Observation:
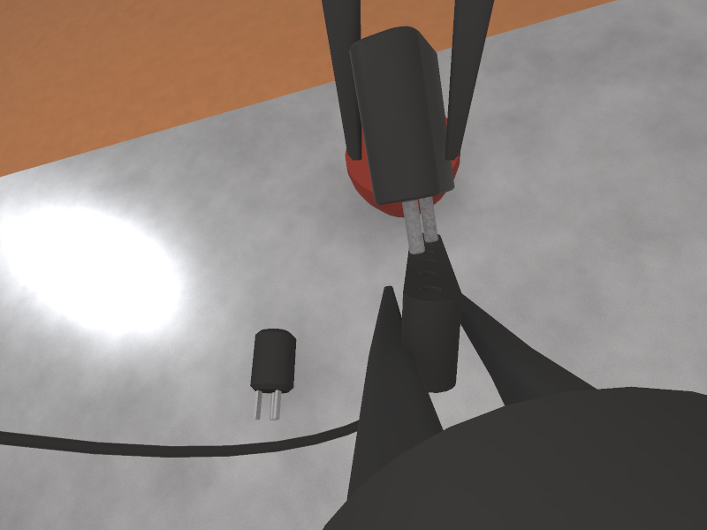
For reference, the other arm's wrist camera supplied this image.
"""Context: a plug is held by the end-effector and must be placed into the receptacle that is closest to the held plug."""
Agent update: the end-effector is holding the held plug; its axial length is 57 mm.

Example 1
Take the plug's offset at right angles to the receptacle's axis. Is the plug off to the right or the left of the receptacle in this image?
The left
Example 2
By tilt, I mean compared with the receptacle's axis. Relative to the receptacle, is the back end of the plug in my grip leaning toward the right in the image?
No
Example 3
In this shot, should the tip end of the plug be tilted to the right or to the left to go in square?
It should be tilted to the left.
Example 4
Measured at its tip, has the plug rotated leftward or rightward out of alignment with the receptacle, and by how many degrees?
Rightward, 11°
